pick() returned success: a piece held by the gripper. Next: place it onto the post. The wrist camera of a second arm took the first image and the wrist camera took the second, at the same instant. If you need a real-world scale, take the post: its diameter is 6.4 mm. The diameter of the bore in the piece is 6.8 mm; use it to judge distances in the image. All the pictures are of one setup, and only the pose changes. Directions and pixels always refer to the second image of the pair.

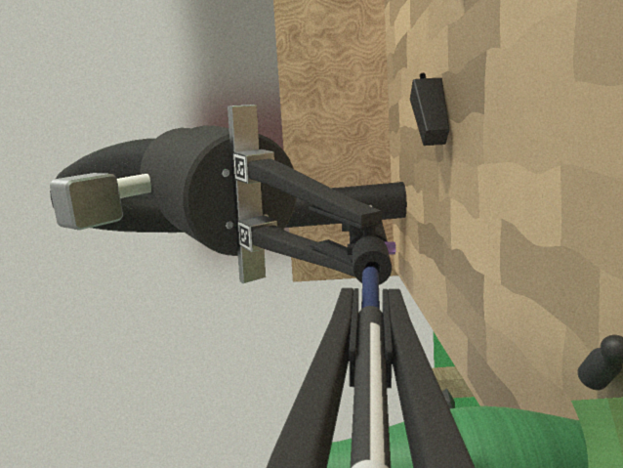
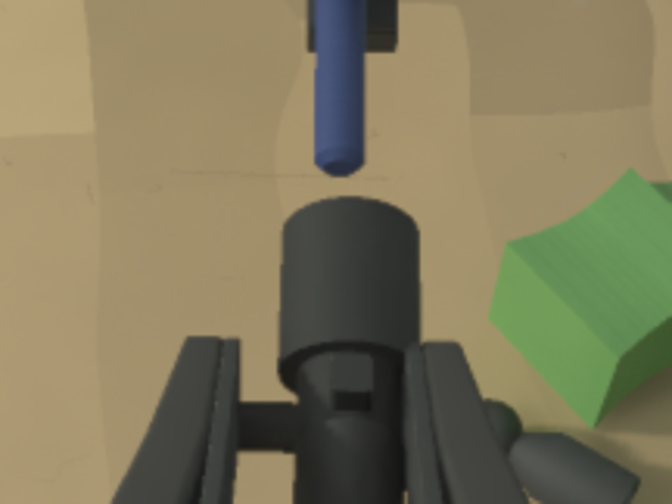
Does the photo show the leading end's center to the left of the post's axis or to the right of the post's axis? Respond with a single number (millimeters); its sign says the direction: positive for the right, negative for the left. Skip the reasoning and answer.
+1.3
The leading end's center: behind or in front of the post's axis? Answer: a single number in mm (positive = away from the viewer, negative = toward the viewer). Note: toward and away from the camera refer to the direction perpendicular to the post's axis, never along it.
+0.9

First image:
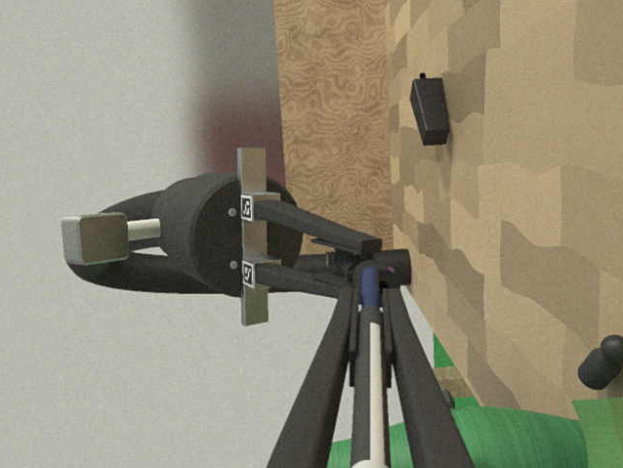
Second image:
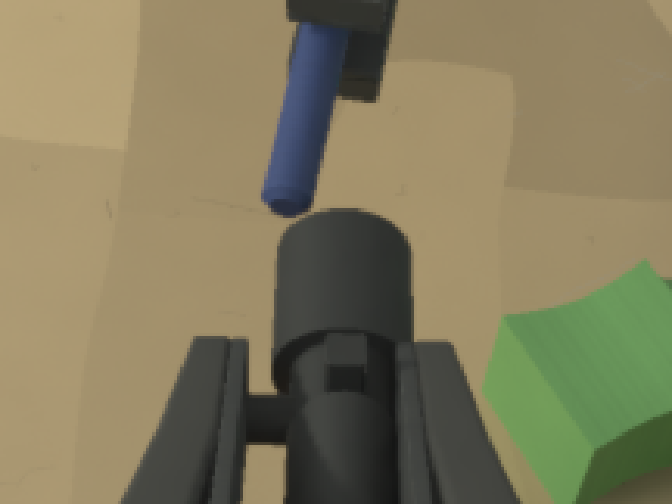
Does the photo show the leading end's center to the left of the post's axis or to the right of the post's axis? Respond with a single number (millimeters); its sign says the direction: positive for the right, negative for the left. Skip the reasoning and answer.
+8.1
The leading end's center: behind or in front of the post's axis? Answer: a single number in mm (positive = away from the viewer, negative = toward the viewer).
+3.8

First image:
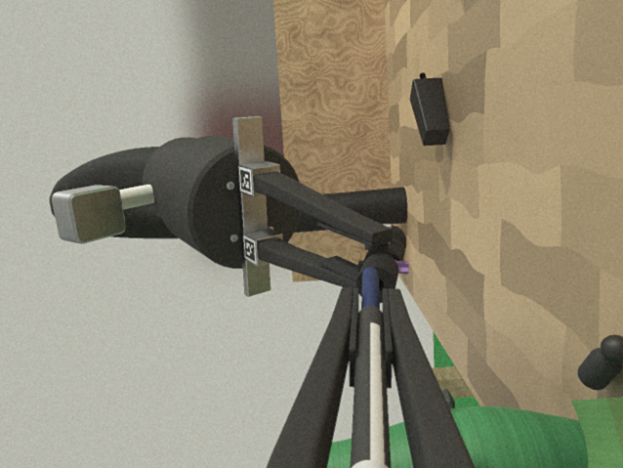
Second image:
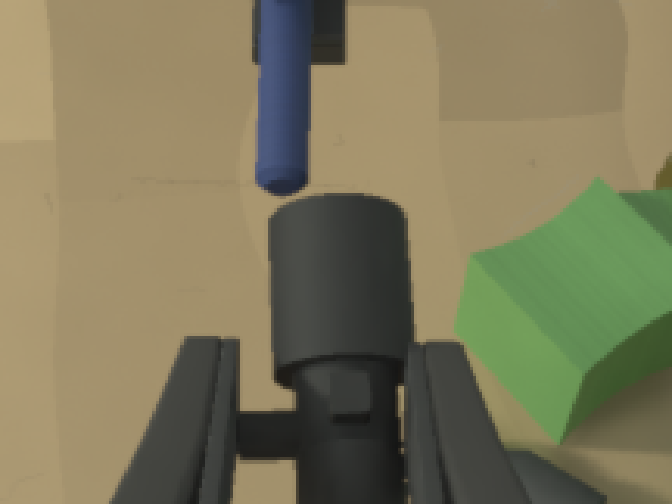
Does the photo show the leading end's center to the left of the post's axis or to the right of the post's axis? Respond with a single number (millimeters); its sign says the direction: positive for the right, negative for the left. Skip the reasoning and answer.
+6.5
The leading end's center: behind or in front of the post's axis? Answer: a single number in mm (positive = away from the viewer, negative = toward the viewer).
+2.1
